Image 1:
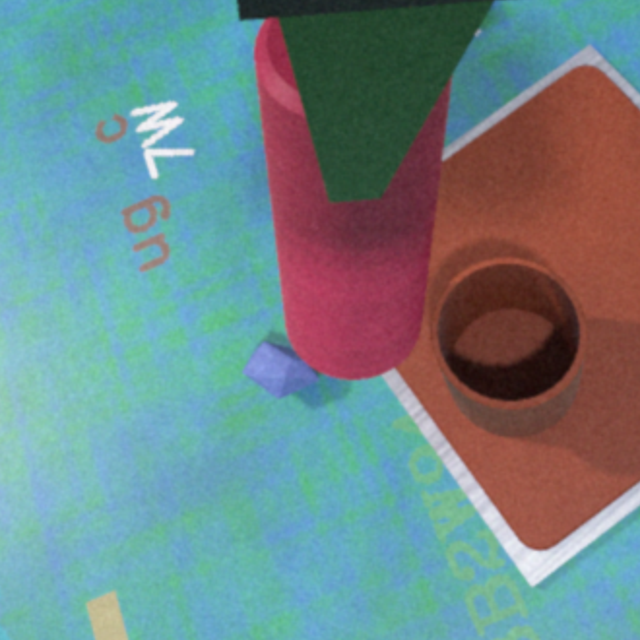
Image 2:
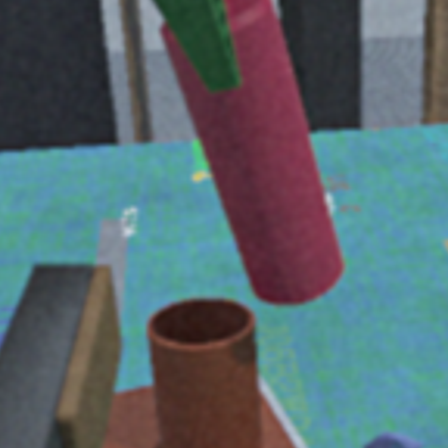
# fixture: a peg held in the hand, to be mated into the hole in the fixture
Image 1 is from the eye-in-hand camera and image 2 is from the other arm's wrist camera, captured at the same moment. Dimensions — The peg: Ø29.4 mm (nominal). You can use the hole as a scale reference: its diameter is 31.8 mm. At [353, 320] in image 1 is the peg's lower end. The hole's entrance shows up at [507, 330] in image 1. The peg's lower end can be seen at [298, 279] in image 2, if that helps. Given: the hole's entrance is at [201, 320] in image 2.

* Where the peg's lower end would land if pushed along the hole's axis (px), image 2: [300, 329]
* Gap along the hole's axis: 17 mm
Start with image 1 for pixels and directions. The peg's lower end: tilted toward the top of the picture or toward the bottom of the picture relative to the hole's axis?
Down
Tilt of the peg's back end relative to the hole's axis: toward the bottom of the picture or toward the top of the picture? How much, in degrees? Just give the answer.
13 deg up
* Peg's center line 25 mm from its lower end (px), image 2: [277, 211]
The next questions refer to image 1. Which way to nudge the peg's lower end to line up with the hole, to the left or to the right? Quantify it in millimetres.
32 mm right
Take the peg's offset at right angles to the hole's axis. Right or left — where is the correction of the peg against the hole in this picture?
Right
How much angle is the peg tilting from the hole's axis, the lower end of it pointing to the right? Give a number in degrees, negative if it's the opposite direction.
-10
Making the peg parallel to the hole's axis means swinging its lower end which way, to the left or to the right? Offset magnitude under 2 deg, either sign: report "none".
Right
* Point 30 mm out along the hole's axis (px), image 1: [503, 293]
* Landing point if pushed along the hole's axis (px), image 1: [365, 339]
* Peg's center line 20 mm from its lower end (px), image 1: [353, 273]
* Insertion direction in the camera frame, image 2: [0.02, 0.88, 0.48]
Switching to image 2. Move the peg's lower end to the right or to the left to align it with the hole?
Left
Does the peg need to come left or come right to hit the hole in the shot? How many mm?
Left, 31 mm
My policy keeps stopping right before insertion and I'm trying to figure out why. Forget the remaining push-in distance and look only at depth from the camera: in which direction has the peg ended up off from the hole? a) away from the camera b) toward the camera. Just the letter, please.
b
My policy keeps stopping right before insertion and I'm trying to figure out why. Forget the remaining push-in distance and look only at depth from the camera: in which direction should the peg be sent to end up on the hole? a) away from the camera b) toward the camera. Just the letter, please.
a
